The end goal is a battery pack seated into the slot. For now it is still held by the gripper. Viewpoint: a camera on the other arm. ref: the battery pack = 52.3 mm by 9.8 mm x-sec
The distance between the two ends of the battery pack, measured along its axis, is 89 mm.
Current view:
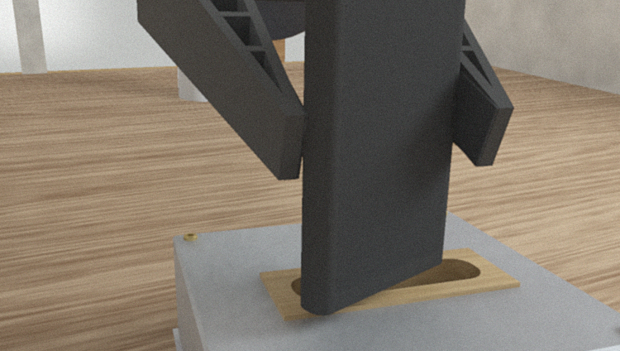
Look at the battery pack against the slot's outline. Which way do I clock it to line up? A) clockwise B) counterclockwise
A

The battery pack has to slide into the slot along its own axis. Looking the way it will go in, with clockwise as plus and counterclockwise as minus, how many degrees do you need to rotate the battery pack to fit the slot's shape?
+26°

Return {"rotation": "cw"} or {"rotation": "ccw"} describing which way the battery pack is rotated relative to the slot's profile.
{"rotation": "ccw"}

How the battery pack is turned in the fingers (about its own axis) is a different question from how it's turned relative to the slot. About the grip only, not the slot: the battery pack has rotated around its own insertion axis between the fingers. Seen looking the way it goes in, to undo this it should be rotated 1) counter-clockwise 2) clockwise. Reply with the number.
2

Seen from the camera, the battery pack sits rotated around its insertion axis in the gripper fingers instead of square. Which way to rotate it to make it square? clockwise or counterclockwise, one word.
clockwise

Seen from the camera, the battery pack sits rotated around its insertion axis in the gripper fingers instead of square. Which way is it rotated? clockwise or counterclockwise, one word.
counterclockwise

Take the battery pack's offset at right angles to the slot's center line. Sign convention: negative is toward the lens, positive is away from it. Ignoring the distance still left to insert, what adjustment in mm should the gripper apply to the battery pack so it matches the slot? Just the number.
9.7

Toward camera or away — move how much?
9.7 mm away from the camera.

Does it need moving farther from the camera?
Yes.

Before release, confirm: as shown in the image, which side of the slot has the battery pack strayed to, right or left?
Left

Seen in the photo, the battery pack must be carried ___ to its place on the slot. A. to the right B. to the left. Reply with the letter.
A

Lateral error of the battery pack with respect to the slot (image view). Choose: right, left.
Left
